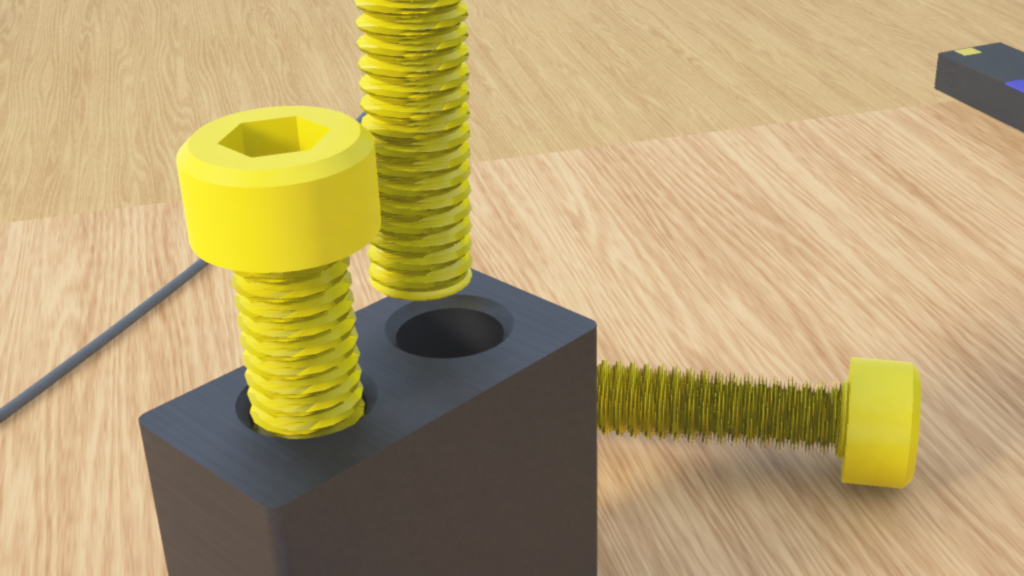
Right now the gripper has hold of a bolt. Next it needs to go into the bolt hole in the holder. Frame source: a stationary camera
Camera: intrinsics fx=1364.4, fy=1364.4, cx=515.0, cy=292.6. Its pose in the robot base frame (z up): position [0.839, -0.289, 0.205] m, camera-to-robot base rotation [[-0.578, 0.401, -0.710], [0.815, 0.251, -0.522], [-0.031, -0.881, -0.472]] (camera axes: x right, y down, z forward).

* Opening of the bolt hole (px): (449, 325)
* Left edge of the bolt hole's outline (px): (394, 328)
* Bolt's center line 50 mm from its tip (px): (412, 19)
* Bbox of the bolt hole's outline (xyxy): [395, 299, 503, 352]
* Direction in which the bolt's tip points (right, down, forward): [0.00, 0.89, 0.45]
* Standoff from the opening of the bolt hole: 8.5 mm
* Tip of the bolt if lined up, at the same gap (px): (446, 285)
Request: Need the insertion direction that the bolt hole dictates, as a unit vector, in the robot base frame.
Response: [0.00, 0.00, -1.00]
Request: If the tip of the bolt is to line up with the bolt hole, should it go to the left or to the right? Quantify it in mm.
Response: Right, 4.8 mm
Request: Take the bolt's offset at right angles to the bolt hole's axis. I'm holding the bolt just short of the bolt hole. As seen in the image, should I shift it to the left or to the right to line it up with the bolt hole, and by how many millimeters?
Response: To the right, 4.8 mm
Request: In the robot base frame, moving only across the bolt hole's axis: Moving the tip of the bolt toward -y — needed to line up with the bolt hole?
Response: No
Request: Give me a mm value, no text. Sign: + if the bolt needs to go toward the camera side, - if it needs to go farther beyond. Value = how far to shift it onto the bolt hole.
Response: 3.2
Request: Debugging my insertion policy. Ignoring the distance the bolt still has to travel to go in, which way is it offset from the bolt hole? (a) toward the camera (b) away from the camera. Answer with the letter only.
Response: b
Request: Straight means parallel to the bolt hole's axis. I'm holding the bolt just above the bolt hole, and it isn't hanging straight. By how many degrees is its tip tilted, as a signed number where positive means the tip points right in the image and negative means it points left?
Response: -2°
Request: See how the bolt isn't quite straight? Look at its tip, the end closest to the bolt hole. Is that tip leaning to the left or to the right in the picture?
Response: Left
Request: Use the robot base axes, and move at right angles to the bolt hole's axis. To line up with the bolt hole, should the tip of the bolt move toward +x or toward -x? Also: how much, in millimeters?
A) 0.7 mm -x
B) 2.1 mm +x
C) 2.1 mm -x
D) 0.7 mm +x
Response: A
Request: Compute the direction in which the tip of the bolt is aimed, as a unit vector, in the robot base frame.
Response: [0.04, -0.01, -1.00]
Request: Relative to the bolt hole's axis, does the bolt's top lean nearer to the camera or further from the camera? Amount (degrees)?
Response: Further, 1°
